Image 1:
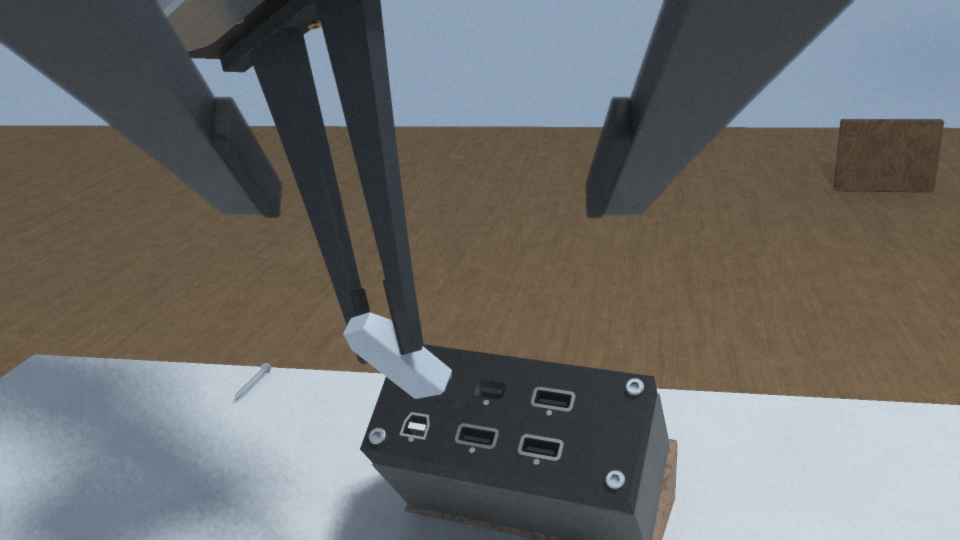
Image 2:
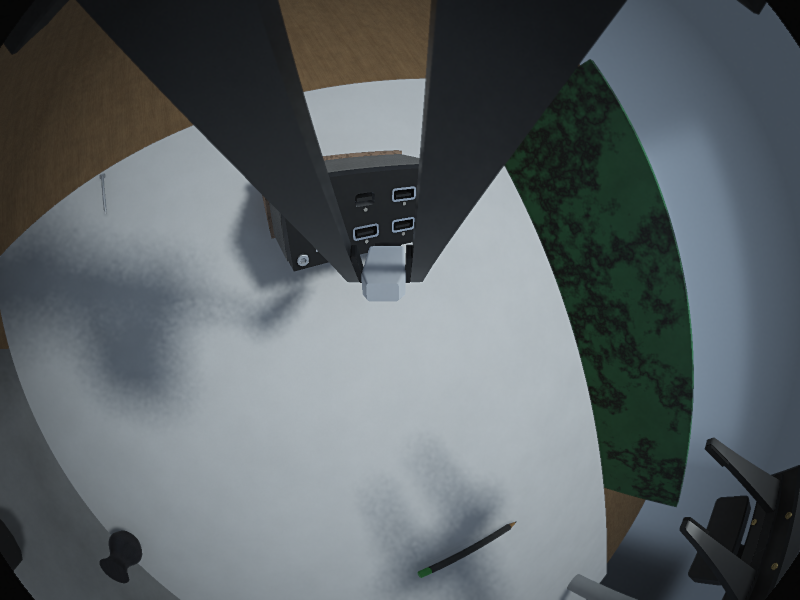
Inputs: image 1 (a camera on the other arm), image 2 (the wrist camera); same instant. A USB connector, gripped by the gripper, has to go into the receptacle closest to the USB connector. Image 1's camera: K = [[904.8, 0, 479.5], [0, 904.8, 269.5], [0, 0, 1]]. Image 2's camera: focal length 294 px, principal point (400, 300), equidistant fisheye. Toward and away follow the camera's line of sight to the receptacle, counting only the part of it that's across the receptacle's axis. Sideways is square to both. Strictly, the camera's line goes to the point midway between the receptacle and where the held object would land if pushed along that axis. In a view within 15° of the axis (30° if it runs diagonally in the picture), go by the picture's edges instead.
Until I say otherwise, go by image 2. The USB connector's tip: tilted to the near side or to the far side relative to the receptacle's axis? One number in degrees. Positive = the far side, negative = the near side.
28
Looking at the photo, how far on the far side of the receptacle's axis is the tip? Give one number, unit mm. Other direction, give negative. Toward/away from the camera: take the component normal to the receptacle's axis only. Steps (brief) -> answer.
Image 2: tip at (387, 247), receptacle at (366, 232)
Image 1: tip at (458, 405), receptacle at (476, 436)
Let g be the gap along the axis, d the offset away from image 2's camera, and s the offset downward in image 2
s ≈ -0.5 mm
In image 2 it looks 12.4 mm out along the axis: 0.53 g + 0.85 d = 12.4
In image 1 it looks 11.5 mm out along the axis: 0.46 g - 0.89 d - 0.01 s = 11.5
Solving: g = 24.1 mm, d = -0.5 mm
=> -0.5
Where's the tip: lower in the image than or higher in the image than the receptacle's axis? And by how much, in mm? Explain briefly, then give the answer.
Tip at (387, 247), receptacle at (366, 232)
Gap along the axis ≈ 24.0 mm
Pushed straight in, it lands at (366, 230)
Its miss has a component of 1.0 px toward the top of the picture
Scale that way ≈ 1.88 px/mm
Offset = 1.0 / 1.88 = 0.5 mm
=> higher, 0.5 mm
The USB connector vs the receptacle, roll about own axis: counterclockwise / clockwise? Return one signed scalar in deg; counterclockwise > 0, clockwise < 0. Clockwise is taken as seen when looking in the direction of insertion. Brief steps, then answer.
Across its tip, its midline runs from (375, 247) to (400, 247)
Matched to the receptacle, that would run from (375, 247) to (400, 246)
So it's rolled about 0°
=> 0
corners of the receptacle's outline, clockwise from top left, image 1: (461, 426), (495, 432), (491, 446), (457, 440)
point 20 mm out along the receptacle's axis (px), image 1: (461, 412)
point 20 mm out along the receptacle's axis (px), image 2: (383, 245)
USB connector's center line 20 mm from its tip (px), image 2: (386, 262)
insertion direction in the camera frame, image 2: [-0.52, -0.50, 0.70]
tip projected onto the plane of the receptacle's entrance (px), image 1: (477, 434)
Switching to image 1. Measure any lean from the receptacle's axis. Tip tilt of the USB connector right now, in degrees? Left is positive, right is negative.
-28°
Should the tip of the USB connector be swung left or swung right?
It should be swung left.
